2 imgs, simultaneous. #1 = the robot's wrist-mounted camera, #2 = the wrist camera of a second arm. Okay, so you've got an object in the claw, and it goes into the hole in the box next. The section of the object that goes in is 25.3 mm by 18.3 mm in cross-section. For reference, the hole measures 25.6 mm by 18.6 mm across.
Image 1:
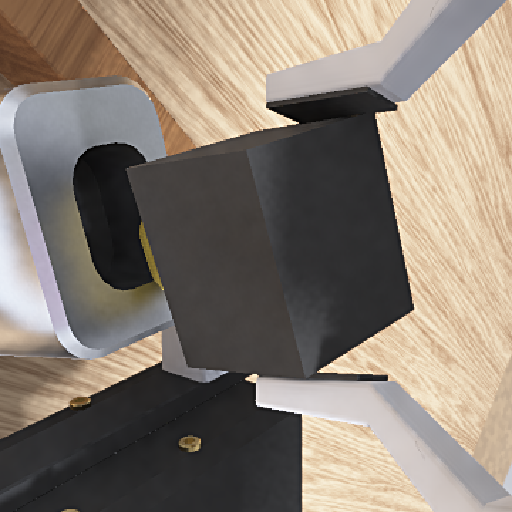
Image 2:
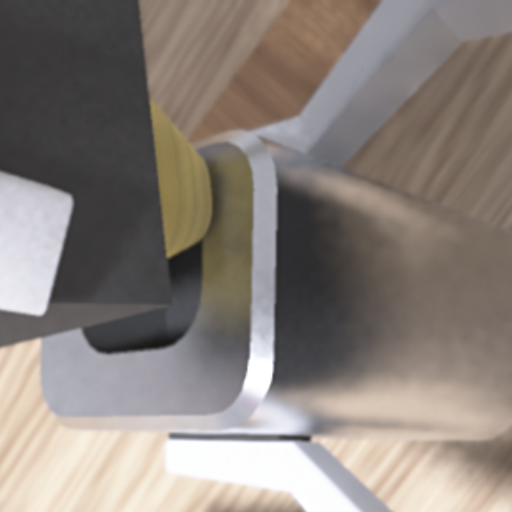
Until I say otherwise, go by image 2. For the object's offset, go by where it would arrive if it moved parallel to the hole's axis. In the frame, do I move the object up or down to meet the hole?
down
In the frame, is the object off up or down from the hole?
up
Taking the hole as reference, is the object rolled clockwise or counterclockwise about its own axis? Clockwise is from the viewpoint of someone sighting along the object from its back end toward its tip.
counterclockwise
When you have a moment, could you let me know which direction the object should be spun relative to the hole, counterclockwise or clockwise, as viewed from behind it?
Clockwise
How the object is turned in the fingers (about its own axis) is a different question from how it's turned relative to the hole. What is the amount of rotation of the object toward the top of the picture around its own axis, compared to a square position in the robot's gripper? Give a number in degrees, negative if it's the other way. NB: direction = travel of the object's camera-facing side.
25
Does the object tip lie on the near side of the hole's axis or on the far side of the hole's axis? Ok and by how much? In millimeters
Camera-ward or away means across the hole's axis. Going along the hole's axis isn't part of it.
near side, 5 mm
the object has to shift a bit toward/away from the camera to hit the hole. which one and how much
away, 5 mm
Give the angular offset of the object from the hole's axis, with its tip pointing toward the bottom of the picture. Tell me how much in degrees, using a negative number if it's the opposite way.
-7
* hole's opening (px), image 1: (123, 216)
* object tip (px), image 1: (168, 248)
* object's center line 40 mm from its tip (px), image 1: (325, 240)
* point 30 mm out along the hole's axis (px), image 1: (252, 205)
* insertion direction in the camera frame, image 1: [-0.85, -0.04, 0.53]
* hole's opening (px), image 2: (135, 278)
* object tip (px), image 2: (170, 205)
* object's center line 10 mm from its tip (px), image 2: (101, 197)
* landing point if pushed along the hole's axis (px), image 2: (175, 206)
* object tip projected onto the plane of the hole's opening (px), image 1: (164, 248)
